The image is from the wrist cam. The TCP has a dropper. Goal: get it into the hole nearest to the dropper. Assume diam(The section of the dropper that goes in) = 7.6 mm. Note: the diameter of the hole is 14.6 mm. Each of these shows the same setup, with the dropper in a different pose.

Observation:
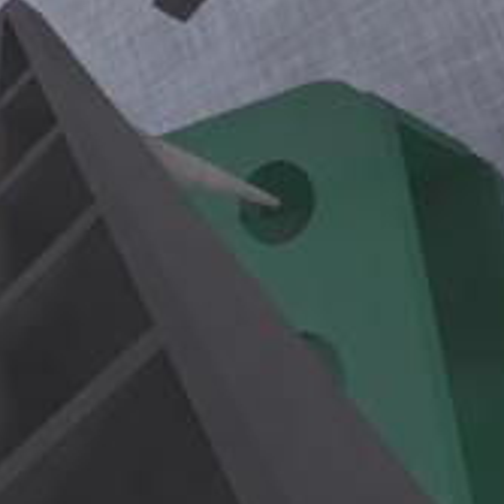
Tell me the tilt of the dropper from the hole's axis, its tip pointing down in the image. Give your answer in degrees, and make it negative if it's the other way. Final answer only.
0

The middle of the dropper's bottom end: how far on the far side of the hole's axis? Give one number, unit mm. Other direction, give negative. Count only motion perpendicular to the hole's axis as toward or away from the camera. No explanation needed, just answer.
0

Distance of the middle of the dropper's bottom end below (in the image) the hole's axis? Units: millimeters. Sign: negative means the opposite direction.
0
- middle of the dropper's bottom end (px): [275, 202]
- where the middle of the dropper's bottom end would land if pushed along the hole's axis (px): [275, 202]
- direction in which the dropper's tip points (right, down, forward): [0.67, 0.23, 0.70]

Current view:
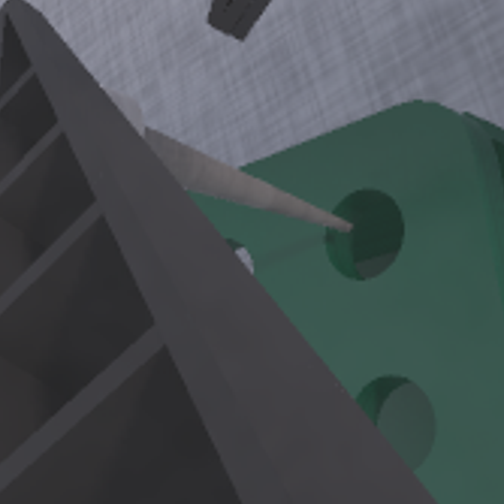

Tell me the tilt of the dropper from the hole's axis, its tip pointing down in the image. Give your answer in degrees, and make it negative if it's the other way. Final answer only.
1

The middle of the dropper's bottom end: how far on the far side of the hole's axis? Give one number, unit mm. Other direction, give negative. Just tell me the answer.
3

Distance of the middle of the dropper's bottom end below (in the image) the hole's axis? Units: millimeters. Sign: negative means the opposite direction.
0
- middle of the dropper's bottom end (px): [347, 227]
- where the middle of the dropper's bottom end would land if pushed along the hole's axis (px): [348, 227]
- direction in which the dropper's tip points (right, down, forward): [0.79, 0.28, 0.54]

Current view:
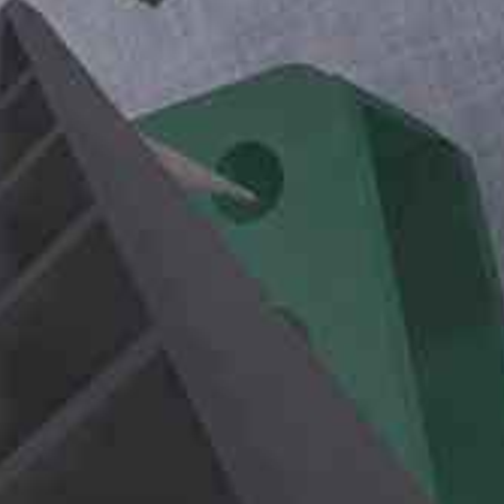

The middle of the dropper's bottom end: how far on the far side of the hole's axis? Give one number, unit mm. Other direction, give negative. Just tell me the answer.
-4

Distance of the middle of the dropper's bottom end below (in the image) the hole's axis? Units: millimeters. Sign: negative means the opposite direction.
2
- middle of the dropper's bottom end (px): [253, 198]
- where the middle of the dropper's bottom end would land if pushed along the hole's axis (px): [259, 200]
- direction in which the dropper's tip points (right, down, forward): [0.63, 0.23, 0.74]

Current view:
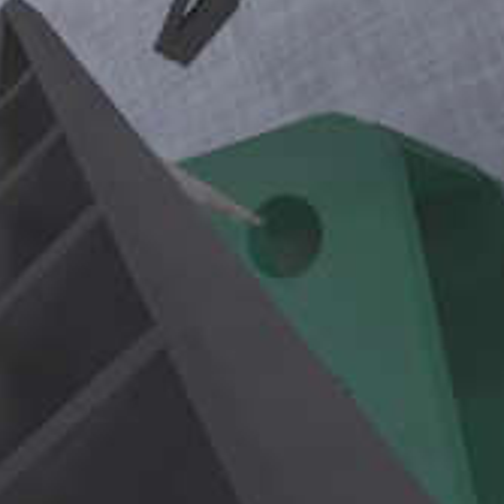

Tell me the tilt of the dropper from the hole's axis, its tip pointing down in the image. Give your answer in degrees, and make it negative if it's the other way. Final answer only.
5

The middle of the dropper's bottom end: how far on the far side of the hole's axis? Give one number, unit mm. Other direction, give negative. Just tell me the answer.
4

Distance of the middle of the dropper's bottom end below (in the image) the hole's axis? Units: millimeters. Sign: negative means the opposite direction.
-1
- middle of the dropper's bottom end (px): [257, 221]
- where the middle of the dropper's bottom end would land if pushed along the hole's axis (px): [265, 223]
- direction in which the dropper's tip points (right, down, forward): [0.64, 0.28, 0.72]

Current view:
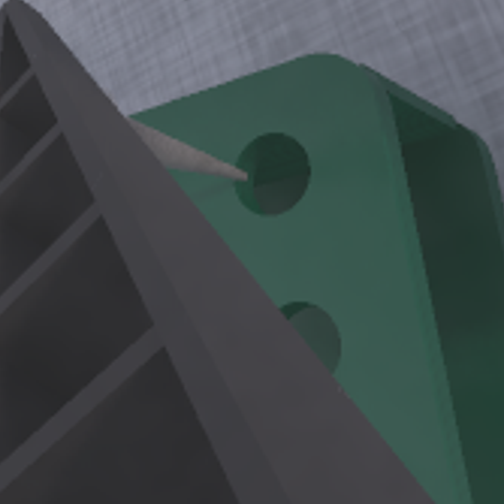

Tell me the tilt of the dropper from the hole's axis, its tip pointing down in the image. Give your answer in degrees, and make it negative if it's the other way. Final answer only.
-1

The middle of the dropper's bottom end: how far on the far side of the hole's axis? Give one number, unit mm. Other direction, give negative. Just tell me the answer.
4

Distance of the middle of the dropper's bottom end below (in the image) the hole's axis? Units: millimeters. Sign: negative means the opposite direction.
2
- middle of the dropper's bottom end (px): [244, 176]
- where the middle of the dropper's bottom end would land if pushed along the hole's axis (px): [246, 177]
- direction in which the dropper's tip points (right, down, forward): [0.61, 0.18, 0.77]
